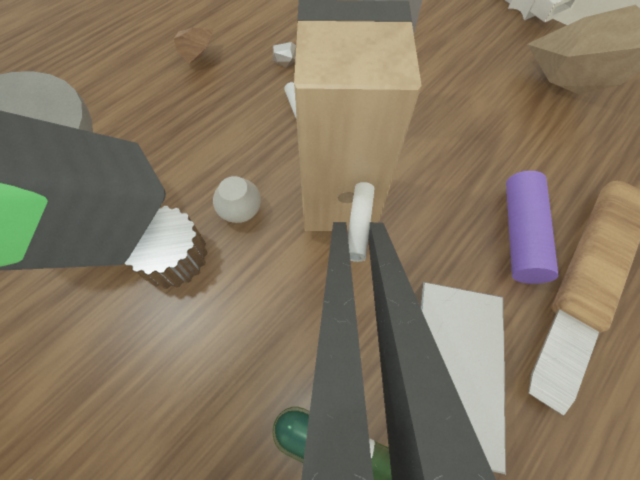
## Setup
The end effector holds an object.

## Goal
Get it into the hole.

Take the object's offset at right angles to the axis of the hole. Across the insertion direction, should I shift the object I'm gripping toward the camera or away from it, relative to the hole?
I should shift it away from the camera.
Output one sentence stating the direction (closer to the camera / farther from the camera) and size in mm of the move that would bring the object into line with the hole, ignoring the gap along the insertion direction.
Move it 10 mm farther from the camera.
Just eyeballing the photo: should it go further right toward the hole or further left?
It should go further left.
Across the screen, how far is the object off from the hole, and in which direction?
7 mm to the right
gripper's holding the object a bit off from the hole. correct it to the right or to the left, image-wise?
to the left
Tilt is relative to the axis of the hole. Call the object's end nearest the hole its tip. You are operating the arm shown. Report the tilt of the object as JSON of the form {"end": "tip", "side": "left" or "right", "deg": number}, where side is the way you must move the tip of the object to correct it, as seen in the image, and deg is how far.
{"end": "tip", "side": "left", "deg": 9}
